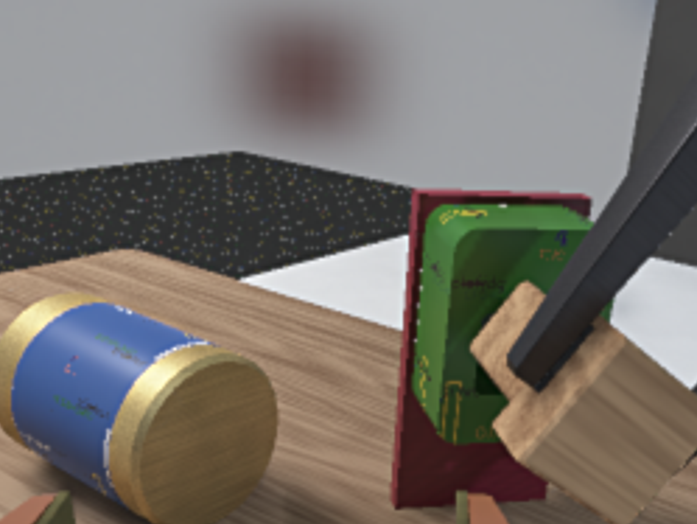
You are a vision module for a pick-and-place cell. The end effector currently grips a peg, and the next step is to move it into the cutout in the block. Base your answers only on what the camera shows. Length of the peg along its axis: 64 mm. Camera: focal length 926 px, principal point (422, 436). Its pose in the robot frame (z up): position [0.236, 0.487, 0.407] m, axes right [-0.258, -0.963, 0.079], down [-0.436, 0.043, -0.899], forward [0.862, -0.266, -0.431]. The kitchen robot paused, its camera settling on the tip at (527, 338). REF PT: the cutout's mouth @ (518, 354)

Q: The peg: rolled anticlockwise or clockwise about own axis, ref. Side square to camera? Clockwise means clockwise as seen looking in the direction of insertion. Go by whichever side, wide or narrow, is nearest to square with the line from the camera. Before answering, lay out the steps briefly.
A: Across its tip, its midline runs from (499, 372) to (556, 303)
Square to the camera, that would run from (495, 369) to (560, 307)
So it's rolled about 8° anticlockwise
Final answer: Anticlockwise

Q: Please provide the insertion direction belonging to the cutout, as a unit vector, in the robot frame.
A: [1.00, 0.00, 0.00]

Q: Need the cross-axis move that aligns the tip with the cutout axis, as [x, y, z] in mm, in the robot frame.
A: [0.0, -2.4, -8.5]

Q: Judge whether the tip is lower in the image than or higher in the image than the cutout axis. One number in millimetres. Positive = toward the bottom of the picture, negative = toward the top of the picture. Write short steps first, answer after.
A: Tip at (527, 338), cutout at (518, 354)
Gap along the axis ≈ 10.1 mm
Pushed straight in, it lands at (514, 326)
Its miss has a component of 28.3 px toward the top of the picture
Scale that way ≈ 3.26 px/mm
Offset = 28.3 / 3.26 = 8.7 mm
Final answer: -8.7

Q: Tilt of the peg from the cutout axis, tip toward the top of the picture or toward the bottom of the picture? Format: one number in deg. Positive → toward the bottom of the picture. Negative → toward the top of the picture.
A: 0

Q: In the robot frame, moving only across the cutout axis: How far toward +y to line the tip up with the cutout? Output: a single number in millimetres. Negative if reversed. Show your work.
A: Move to the right ≈ 1.7 mm, along [0.00, -1.00, 0.08]
Move toward the bottom of the picture ≈ 8.7 mm, along [0.00, -0.08, -1.00]
y: 1.7 × -1.0 + 8.7 × -0.08 = -2.4 mm
Final answer: -2.4

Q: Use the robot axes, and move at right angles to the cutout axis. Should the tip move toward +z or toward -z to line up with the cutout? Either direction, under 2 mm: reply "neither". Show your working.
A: Move to the right ≈ 1.7 mm, along [0.00, -1.00, 0.08]
Move toward the bottom of the picture ≈ 8.7 mm, along [0.00, -0.08, -1.00]
z: 1.7 × 0.08 + 8.7 × -1.0 = -8.6 mm
Final answer: -z

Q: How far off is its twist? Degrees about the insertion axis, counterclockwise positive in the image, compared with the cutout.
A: -35

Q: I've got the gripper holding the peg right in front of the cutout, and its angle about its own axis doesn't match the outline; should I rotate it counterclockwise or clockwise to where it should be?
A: Rotate it 35° counterclockwise.

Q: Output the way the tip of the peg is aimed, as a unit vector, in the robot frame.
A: [1.00, -0.03, 0.00]

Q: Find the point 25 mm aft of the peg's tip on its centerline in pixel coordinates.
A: (559, 372)

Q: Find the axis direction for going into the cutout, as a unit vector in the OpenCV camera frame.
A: [-0.26, -0.44, 0.86]

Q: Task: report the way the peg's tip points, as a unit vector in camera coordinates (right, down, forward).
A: [-0.23, -0.44, 0.87]

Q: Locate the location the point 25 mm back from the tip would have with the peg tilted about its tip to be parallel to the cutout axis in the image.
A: (562, 372)

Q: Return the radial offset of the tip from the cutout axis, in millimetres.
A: 8.8
